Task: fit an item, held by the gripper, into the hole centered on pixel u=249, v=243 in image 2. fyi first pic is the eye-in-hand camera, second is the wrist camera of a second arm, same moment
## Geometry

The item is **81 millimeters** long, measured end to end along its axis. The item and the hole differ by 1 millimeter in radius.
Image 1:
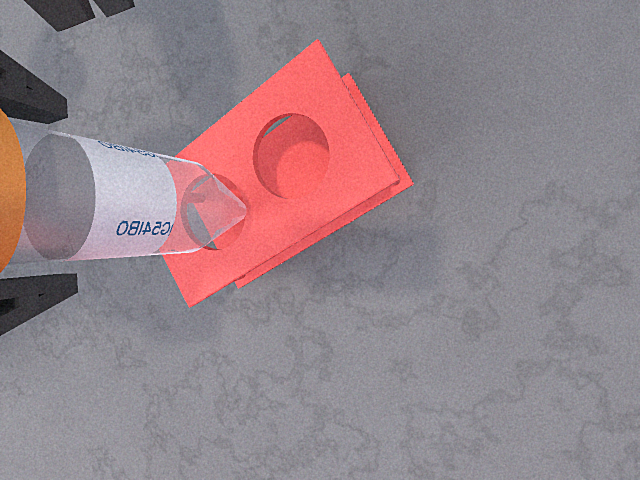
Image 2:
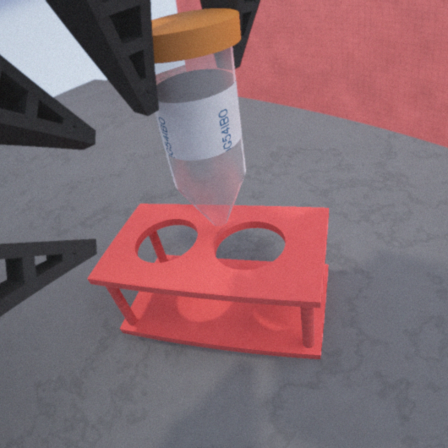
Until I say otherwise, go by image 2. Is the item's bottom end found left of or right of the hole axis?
Left
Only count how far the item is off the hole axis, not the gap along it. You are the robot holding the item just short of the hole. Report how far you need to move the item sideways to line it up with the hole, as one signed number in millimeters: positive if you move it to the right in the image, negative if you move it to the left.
+10 mm
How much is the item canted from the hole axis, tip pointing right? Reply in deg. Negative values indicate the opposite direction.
-1
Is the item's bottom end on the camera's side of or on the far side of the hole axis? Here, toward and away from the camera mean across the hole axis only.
Far side
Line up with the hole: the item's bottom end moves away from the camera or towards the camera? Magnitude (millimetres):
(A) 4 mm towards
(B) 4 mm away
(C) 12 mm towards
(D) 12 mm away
C
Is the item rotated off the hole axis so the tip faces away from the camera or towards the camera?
Away
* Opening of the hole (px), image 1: (211, 212)
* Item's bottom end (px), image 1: (238, 210)
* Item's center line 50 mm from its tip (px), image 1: (101, 200)
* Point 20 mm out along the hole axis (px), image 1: (174, 213)
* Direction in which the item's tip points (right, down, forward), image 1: [0.44, -0.02, 0.90]
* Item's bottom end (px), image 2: (219, 220)
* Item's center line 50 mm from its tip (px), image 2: (197, 112)
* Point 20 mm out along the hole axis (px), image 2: (241, 202)
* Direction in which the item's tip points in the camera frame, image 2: [0.01, 0.69, 0.72]
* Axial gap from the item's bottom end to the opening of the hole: 6 mm
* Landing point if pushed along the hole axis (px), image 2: (222, 231)
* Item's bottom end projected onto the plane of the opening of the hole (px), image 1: (247, 210)
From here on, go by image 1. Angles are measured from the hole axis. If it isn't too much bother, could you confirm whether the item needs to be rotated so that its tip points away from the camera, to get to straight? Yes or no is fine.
Yes
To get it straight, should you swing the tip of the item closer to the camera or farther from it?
farther
